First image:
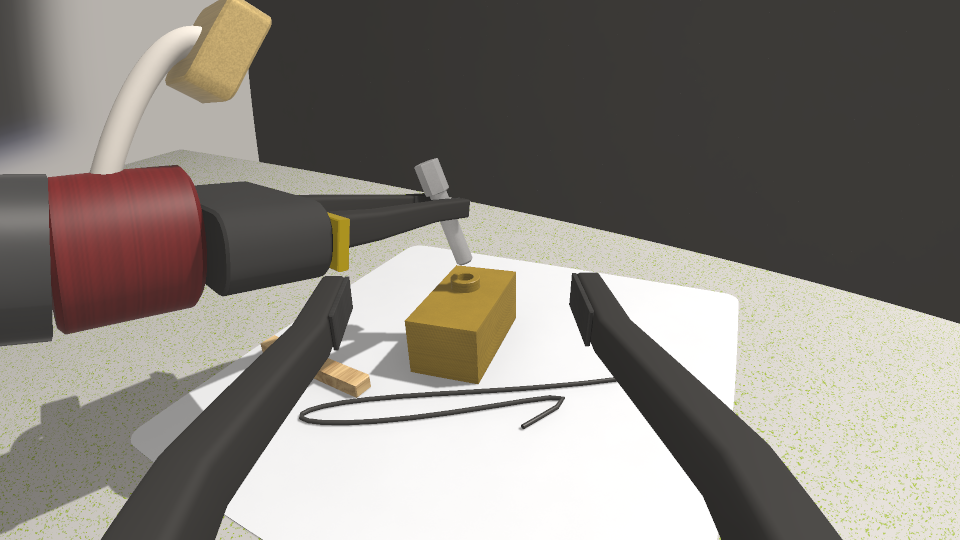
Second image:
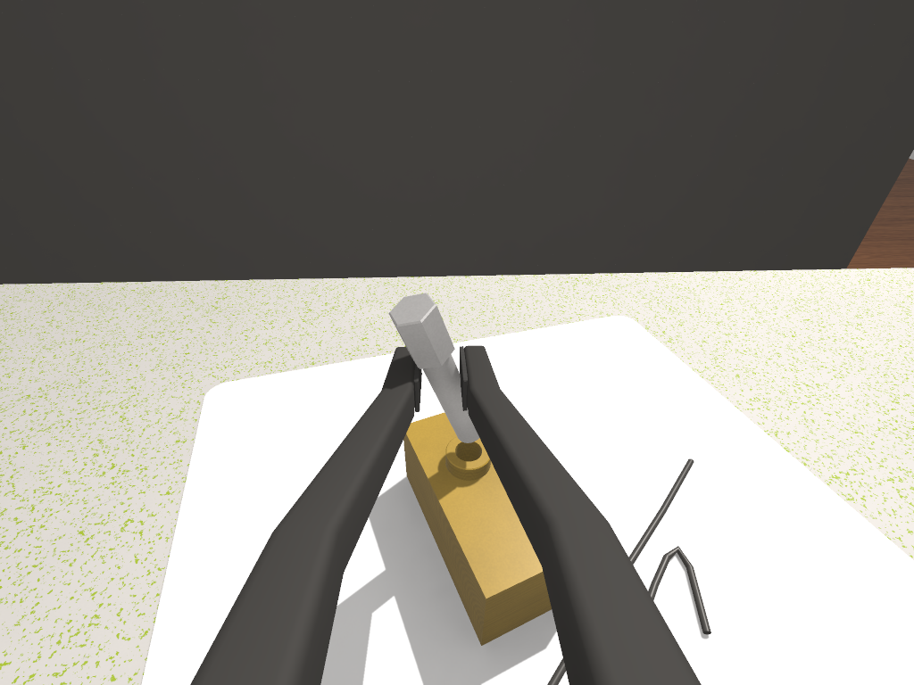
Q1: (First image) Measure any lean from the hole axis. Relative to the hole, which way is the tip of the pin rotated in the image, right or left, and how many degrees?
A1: Right, 18 degrees

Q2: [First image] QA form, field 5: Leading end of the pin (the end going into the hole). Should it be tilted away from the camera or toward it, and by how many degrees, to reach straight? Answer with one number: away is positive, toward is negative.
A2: 6°

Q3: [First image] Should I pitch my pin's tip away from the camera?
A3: Yes.

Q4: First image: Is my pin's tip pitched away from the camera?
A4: No.
